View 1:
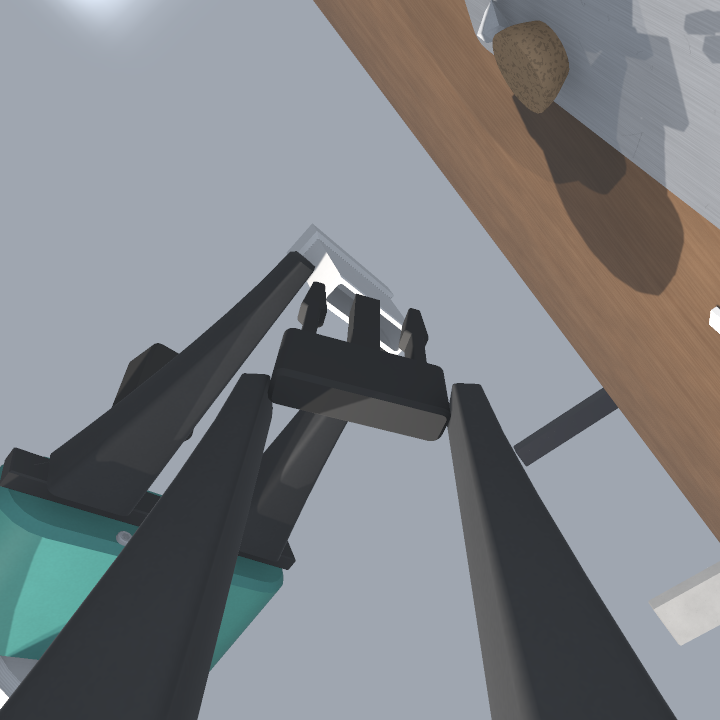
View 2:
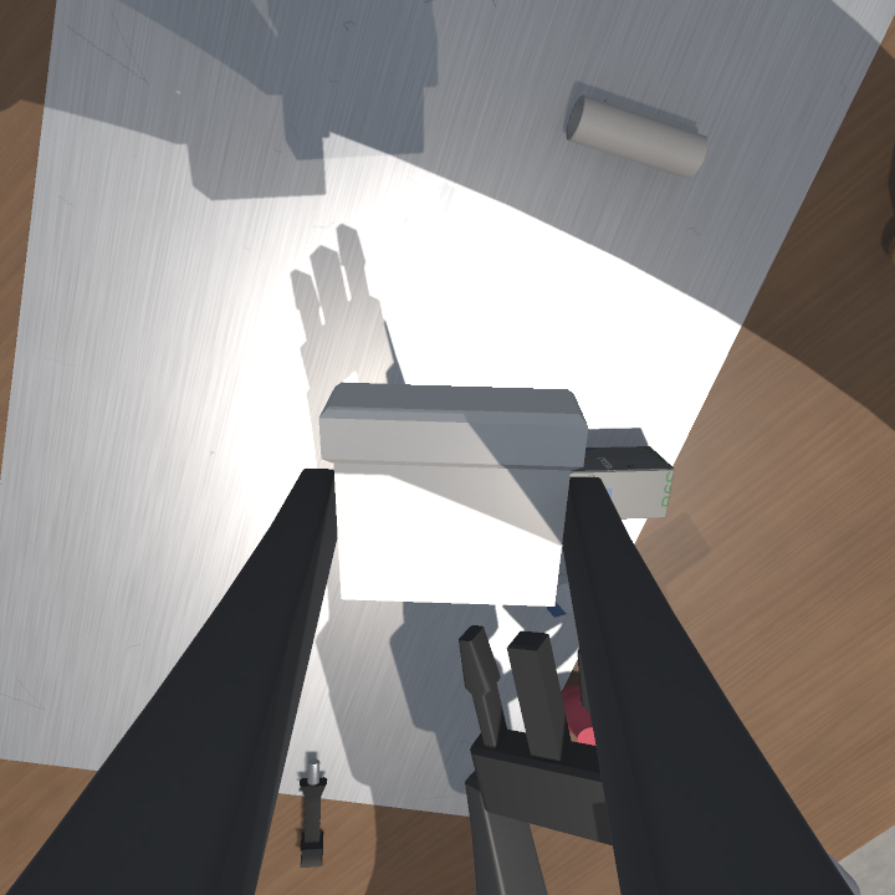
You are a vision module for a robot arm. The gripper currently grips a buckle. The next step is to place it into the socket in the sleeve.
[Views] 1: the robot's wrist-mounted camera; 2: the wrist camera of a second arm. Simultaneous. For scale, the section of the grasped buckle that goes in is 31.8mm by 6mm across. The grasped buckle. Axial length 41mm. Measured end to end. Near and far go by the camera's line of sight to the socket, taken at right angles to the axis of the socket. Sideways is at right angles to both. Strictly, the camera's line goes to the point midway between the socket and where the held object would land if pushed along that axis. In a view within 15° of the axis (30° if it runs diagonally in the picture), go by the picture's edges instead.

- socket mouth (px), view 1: x=370, y=319
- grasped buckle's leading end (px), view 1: x=364, y=305
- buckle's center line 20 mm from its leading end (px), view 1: x=362, y=348
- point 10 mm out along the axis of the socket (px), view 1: x=381, y=337
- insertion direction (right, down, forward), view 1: [-0.30, -0.56, 0.77]
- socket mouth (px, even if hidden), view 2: x=448, y=586
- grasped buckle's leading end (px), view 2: x=527, y=638
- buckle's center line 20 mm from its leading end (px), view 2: x=546, y=728
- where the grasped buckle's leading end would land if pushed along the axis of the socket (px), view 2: x=534, y=570
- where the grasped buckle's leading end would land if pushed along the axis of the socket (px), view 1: x=347, y=278
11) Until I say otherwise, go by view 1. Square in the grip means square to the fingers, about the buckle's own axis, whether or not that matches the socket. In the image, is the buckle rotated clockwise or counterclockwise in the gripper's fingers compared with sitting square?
clockwise
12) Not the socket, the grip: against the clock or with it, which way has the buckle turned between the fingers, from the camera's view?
with
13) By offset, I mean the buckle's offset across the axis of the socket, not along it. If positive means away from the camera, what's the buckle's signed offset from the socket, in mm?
-16 mm
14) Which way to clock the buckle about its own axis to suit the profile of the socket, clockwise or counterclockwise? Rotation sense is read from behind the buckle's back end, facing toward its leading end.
clockwise
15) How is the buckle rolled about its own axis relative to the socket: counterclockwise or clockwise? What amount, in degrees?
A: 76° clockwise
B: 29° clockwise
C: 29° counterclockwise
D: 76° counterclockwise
C
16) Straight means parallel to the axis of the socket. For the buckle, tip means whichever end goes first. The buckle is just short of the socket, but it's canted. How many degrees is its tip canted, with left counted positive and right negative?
-16°
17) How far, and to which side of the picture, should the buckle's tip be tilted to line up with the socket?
16° to the left
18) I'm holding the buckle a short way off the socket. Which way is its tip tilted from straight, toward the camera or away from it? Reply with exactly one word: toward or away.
away
